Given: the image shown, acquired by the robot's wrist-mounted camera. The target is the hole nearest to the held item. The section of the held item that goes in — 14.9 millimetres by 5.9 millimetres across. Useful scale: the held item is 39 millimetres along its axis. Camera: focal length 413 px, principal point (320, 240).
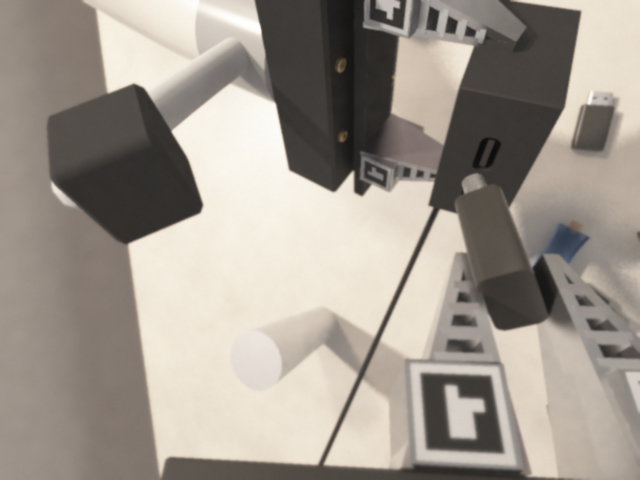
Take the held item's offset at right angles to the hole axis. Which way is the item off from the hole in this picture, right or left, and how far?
Right, 1 mm
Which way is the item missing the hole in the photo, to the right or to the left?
It's missing it to the right.
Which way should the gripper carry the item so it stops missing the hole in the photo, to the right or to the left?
It should carry it to the left.
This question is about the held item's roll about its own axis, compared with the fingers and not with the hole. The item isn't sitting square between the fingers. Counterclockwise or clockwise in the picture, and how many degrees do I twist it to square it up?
Clockwise, 28.3°
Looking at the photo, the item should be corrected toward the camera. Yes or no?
No
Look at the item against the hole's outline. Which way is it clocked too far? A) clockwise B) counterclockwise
B
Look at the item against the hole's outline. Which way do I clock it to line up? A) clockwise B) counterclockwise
A
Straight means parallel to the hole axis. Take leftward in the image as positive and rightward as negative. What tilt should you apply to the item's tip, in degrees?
-19.2°
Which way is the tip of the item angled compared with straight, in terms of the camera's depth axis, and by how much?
Away from the camera, 15.1°
